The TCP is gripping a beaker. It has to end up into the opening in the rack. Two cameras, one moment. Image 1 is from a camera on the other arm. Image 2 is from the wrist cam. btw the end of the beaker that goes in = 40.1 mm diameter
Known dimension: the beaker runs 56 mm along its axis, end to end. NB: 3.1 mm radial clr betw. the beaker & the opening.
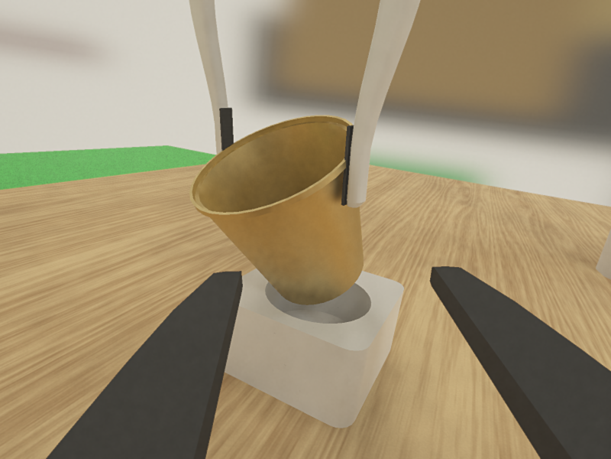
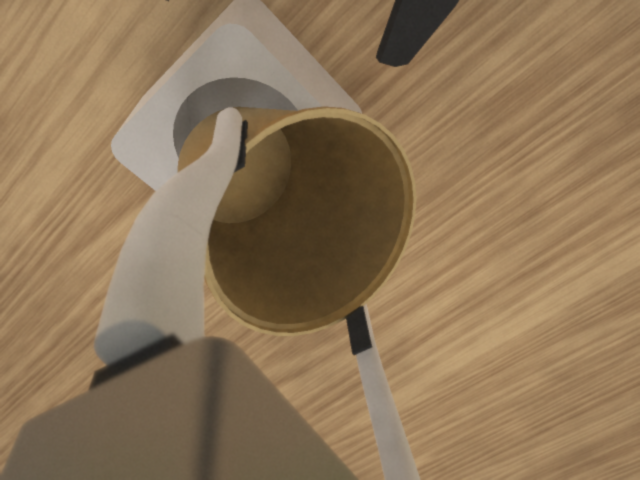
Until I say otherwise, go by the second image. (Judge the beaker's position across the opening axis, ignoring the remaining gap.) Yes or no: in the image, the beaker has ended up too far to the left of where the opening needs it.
No
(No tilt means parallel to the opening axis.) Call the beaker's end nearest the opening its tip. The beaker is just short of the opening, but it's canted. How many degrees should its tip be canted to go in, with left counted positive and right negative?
-24.9°
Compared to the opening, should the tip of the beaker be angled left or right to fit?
Right.
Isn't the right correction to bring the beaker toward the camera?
Yes
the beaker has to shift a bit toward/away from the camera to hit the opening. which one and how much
toward, 3.2 mm
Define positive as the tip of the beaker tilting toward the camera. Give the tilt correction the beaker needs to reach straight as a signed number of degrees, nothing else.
20.8
